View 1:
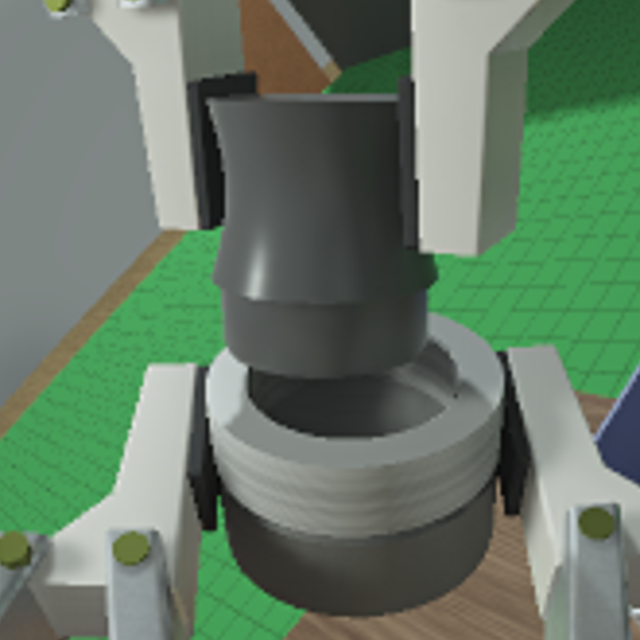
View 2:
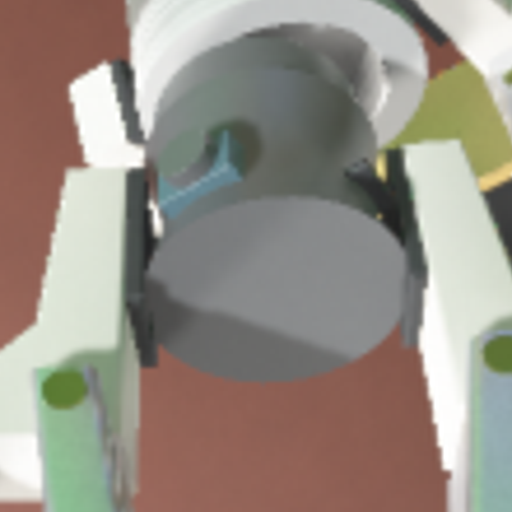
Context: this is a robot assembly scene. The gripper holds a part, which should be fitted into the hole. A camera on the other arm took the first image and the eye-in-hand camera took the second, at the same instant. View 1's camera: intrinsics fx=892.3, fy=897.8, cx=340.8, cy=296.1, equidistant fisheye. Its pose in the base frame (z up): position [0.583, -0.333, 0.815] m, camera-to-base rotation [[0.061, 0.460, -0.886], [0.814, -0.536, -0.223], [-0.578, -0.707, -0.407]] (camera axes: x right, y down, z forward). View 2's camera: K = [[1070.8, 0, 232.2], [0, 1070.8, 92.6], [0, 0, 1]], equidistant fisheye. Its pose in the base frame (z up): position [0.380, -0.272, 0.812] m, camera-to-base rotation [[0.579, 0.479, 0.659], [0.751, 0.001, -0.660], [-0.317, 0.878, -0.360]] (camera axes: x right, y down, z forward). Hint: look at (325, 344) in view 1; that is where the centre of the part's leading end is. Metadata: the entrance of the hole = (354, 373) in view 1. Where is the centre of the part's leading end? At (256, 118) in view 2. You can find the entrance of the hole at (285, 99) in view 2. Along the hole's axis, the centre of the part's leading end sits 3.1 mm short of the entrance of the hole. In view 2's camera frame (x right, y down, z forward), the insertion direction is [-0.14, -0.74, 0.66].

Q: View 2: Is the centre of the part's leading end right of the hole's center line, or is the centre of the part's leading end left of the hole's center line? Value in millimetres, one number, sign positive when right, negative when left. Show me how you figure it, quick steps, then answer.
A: Leading end at (256, 118), hole at (285, 99)
Gap along the axis ≈ 3.1 mm
Pushed straight in, it lands at (252, 101)
Its miss has a component of 32.7 px left
Scale that way ≈ 7.29 px/mm
Offset = 32.7 / 7.29 = 4.5 mm
=> -4.5
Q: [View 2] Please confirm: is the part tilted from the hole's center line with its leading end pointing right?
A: Yes
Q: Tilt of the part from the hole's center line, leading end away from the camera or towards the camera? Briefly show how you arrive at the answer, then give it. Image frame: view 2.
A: Leading end at (256, 118)
30 mm back along its center line: (274, 278)
If it were straight, that would be at (296, 309)
The difference has a component of 28.8 px towards the camera
At about 4.34 px/mm, that's 28.8 / 4.34 = 6.6 mm
Its rear end leans asin(6.6 / 30) = 13° that way, so its leading end points away from the camera
=> Away
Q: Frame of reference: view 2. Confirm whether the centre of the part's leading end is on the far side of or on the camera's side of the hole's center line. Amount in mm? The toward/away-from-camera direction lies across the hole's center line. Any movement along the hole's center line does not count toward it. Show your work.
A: View 2: leading end at (256, 118), hole at (285, 99)
View 1: leading end at (325, 344), hole at (354, 373)
Let g be the gap along the axis, d the offset away from view 2's camera, and s the offset to the right in view 2
s ≈ -4.5 mm
In view 2 it looks 1.6 mm out along the axis: 0.76 g + 0.65 d + 0.01 s = 1.6
In view 1 it looks 4.1 mm out along the axis: 0.84 g - 0.5 d - 0.21 s = 4.1
Solving: g = 3.1 mm, d = -1.1 mm
=> 1.1 mm to the camera's side
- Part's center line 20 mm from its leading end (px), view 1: (325, 197)
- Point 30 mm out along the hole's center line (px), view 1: (345, 160)
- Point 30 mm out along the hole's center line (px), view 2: (328, 283)
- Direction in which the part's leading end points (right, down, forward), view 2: [-0.05, -0.59, 0.81]
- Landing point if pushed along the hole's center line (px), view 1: (326, 364)
